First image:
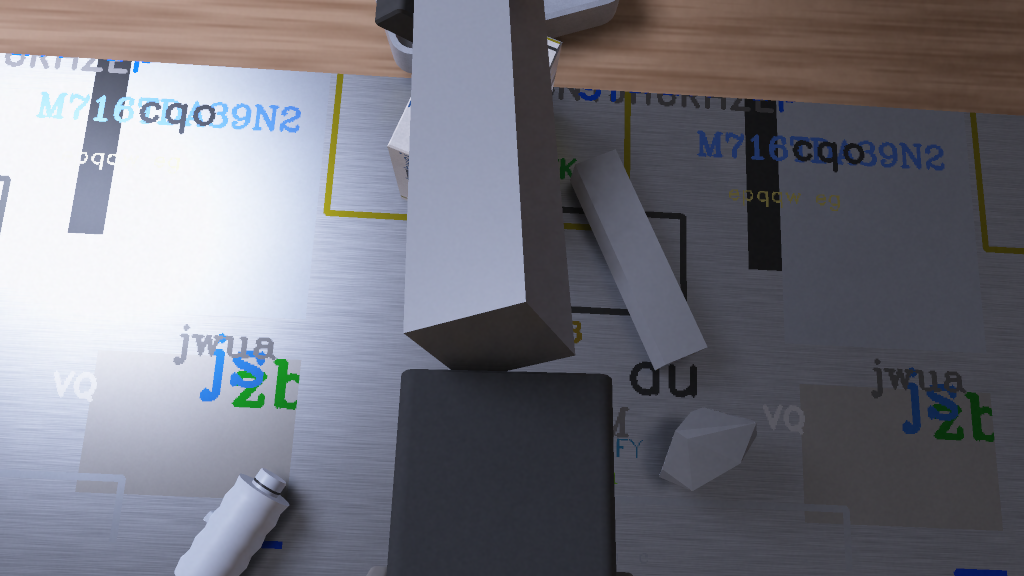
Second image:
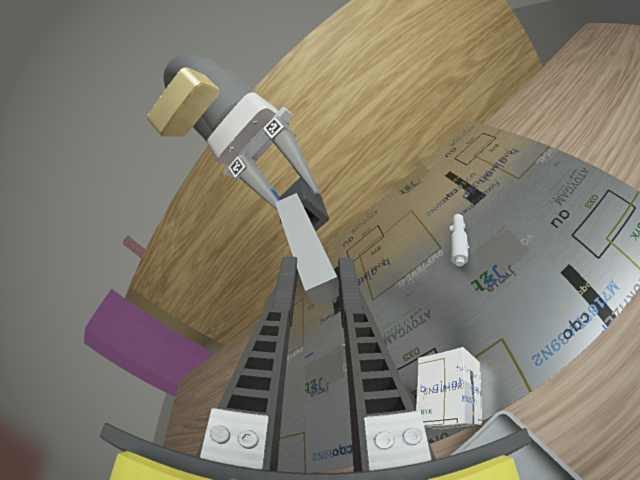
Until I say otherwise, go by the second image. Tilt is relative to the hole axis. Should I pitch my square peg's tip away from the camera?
Yes.

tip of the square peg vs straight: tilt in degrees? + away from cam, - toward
-6°

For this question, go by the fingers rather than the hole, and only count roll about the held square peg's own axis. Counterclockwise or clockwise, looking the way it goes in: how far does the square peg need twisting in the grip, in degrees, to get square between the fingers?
clockwise, 18 degrees

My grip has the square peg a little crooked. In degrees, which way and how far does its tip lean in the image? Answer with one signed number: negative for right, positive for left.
9°

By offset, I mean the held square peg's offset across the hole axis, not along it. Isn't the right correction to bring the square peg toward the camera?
No

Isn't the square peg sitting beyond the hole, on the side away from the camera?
No

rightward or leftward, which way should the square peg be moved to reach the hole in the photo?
rightward

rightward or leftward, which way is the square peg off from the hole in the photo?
leftward

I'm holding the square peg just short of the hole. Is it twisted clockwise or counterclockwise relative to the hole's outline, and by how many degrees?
Clockwise, 25 degrees.

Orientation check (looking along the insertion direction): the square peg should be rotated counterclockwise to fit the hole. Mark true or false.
True
